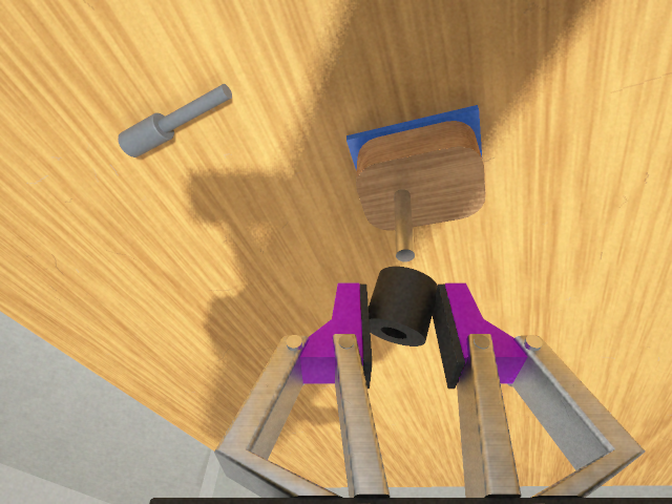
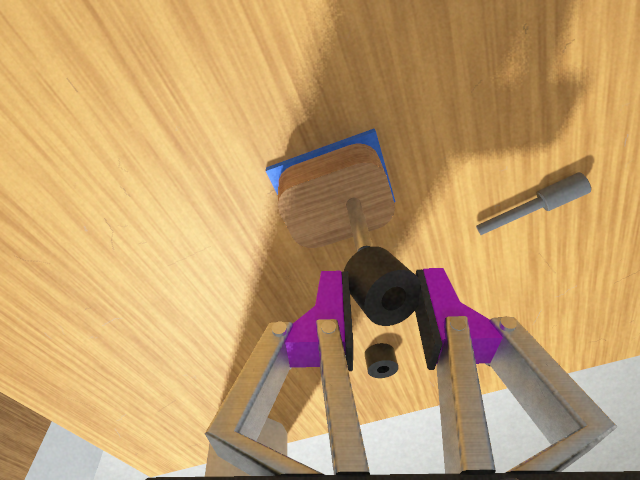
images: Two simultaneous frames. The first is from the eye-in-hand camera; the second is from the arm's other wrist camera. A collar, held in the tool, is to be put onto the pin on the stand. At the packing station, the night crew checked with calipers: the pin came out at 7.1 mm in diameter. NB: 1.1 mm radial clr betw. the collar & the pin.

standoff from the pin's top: 12.2 mm
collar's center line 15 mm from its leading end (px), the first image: (397, 319)
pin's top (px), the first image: (405, 255)
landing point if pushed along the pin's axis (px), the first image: (406, 256)

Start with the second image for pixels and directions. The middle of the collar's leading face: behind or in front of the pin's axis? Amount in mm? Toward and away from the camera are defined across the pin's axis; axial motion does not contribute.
0.7 mm in front

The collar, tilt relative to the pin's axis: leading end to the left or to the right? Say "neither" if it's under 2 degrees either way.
left

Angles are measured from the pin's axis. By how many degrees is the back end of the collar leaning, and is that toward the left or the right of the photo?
17°, toward the right.
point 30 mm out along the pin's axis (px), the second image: (379, 308)
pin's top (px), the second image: (365, 252)
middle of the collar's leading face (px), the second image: (369, 272)
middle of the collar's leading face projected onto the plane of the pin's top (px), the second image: (364, 251)
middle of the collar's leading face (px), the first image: (408, 281)

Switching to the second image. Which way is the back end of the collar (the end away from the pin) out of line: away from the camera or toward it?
Toward it
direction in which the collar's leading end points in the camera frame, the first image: [0.32, -0.84, 0.45]
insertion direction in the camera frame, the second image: [-0.07, -0.62, 0.78]
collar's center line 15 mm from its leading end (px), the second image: (387, 291)
